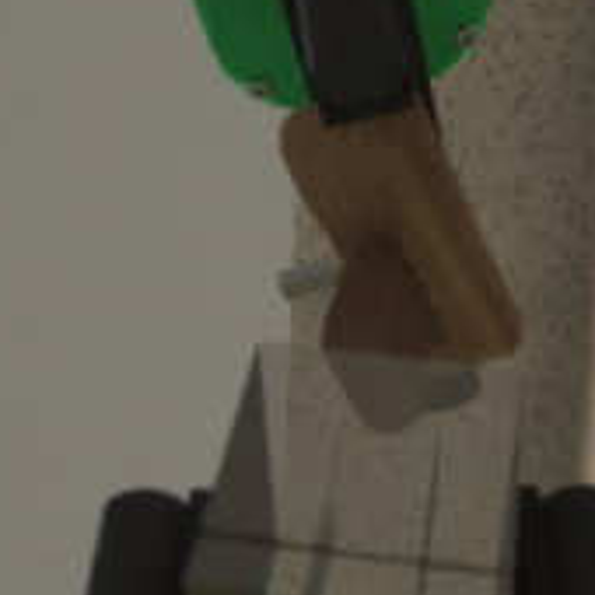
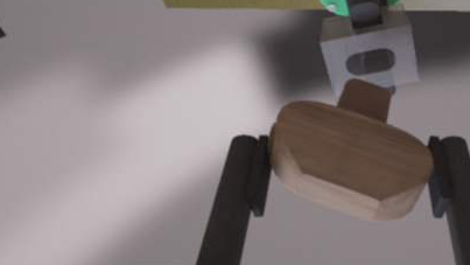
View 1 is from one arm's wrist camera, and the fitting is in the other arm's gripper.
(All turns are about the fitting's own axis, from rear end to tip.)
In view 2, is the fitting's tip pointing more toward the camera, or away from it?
Away
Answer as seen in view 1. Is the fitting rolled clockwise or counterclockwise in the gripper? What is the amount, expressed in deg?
Counterclockwise, 14°
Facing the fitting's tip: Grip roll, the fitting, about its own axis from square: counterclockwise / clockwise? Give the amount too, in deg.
Counterclockwise, 14°
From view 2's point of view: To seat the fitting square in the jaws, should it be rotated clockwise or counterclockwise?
Counterclockwise
